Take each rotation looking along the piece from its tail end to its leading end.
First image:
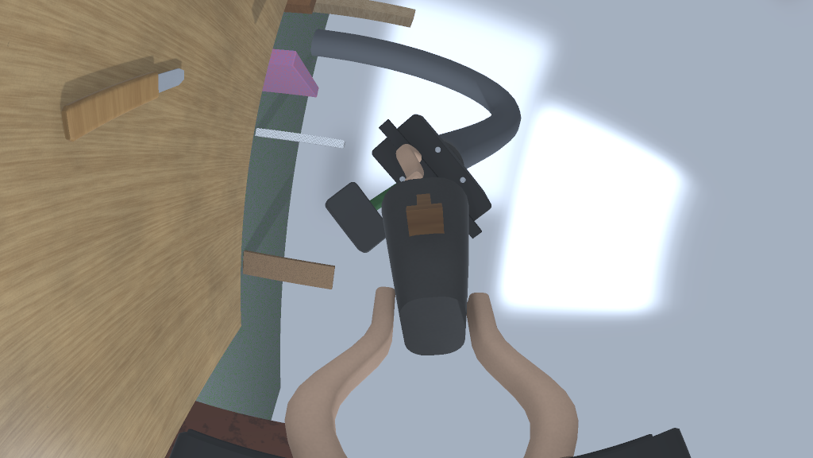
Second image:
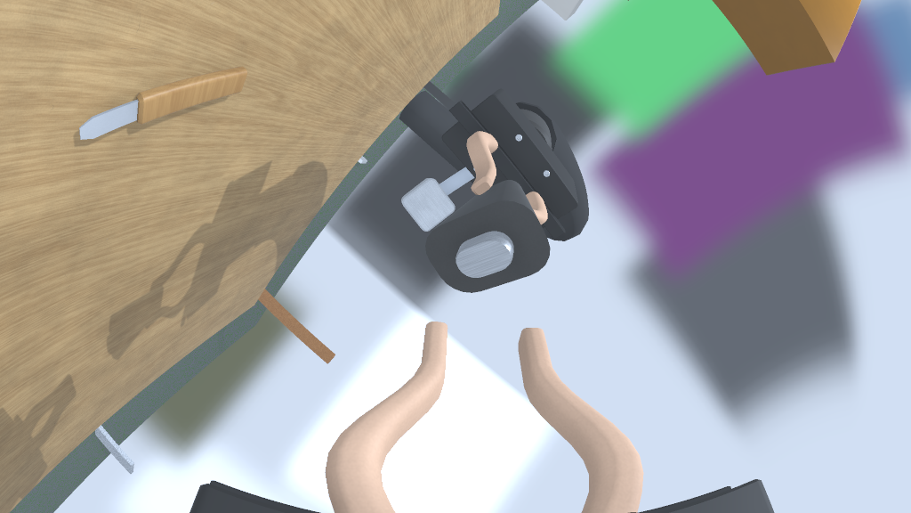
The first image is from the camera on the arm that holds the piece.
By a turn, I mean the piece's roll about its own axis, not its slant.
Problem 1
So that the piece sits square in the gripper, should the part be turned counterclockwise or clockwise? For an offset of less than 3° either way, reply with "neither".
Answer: clockwise
